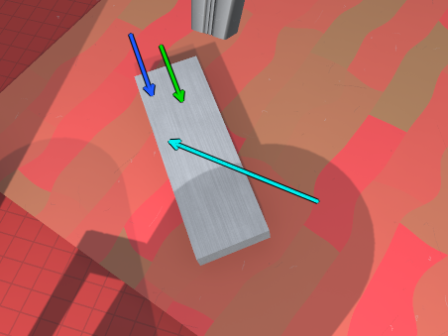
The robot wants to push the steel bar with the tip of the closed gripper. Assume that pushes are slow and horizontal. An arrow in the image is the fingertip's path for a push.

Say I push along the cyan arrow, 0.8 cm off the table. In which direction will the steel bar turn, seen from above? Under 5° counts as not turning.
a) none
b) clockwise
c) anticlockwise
b
